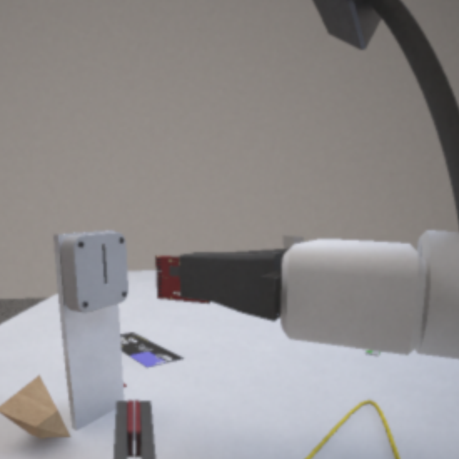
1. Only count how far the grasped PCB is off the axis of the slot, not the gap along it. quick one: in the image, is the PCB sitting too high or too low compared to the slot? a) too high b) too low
b
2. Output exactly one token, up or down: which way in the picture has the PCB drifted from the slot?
down
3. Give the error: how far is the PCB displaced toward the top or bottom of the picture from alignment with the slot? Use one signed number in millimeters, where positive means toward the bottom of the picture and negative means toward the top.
+6.2 mm
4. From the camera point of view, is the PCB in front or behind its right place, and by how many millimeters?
Behind, 4.2 mm
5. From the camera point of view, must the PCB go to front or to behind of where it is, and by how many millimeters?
To front, 4.2 mm
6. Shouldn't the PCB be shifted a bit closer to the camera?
Yes
